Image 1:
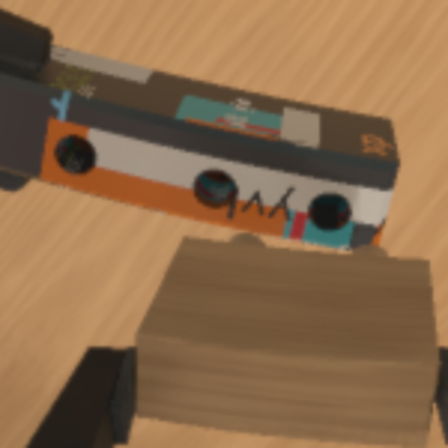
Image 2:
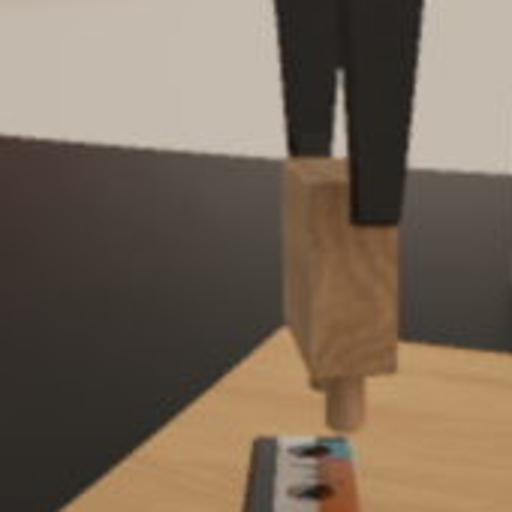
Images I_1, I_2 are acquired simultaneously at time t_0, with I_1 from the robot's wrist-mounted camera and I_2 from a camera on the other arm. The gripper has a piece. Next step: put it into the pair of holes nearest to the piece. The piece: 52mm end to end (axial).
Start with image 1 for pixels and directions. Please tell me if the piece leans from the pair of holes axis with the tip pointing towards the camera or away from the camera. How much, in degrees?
Away, 1°
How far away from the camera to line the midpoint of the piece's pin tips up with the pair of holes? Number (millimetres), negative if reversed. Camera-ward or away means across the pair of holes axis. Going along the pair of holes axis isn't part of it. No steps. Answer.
-6.5
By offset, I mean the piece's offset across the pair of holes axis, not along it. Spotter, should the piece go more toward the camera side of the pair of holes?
Yes
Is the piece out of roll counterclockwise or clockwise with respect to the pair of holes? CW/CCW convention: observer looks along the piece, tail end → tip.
Counterclockwise
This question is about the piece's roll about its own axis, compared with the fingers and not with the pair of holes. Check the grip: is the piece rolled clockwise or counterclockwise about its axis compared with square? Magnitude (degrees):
Clockwise, 4°
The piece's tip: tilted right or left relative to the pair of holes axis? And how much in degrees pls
Right, 3°
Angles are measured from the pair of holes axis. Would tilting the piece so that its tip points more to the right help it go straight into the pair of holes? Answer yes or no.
no
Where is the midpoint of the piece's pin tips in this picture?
(307, 255)
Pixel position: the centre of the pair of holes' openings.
(272, 201)
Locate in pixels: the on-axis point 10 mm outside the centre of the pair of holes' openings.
(269, 220)
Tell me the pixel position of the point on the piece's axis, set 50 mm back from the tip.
(284, 389)
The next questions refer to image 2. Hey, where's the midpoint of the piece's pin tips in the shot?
(335, 405)
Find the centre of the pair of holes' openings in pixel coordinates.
(310, 470)
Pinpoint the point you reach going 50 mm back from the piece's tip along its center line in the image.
(333, 180)
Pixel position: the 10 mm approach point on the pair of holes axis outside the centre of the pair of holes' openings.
(310, 426)
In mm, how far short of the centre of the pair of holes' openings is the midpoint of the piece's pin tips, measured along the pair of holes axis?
11.9 mm
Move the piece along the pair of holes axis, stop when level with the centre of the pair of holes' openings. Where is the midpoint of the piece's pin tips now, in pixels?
(334, 455)
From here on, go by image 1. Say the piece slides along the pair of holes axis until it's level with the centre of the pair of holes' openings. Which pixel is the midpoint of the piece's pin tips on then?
(309, 230)
